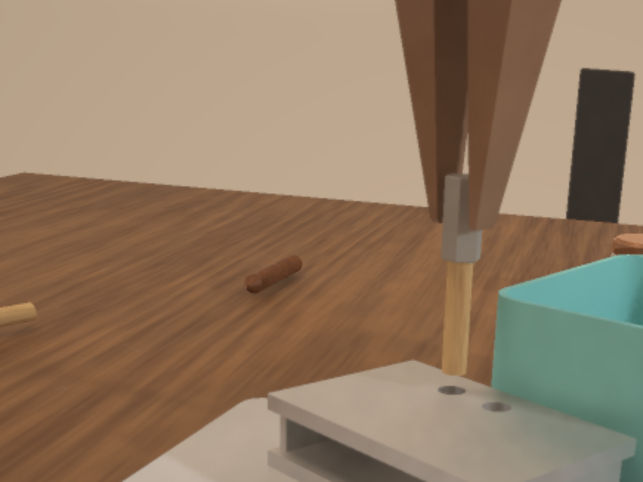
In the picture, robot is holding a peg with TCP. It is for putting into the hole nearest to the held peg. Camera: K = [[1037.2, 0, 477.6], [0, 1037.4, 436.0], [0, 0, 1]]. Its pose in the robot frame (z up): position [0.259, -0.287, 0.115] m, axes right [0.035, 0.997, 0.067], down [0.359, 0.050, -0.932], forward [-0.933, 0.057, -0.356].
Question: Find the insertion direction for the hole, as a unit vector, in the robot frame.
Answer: [0.00, 0.00, -1.00]
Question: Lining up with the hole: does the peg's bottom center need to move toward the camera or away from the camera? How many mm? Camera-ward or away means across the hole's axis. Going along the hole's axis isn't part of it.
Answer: 0.2 mm toward
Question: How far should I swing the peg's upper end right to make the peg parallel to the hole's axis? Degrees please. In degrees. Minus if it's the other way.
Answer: 0
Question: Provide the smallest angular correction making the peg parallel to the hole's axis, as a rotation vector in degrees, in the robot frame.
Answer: [0, 0, 0]
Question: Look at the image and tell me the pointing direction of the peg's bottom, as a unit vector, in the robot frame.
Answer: [0.00, 0.00, -1.00]
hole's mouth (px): (451, 390)
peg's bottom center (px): (453, 371)
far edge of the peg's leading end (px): (454, 368)
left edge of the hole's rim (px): (437, 389)
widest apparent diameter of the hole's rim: 28 px
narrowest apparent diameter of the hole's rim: 9 px
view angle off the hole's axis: 72 deg
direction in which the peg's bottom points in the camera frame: [-0.07, 0.93, 0.35]
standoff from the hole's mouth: 6.4 mm
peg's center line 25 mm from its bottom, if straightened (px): (458, 298)
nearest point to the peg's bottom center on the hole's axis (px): (452, 372)
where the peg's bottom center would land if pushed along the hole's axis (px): (452, 390)
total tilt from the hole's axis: 0 deg
